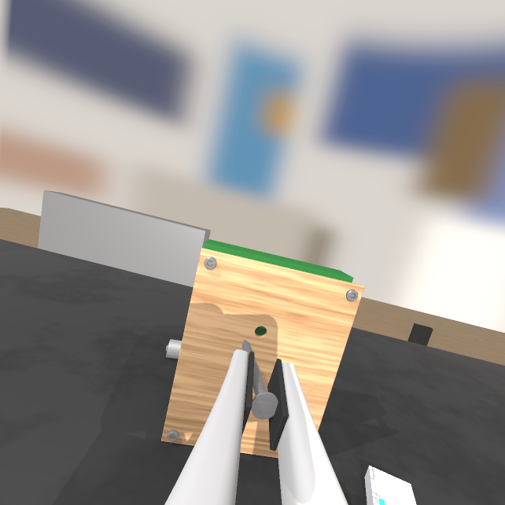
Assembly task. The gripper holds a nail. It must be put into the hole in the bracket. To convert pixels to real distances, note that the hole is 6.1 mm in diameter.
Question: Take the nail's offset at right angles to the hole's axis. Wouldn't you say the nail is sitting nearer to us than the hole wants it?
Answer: No
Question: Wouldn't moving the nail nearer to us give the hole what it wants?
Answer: Yes
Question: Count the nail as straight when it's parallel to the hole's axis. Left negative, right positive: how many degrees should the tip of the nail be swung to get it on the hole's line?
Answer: 7°
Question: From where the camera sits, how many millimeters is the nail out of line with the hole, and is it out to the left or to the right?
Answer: 8 mm, to the left
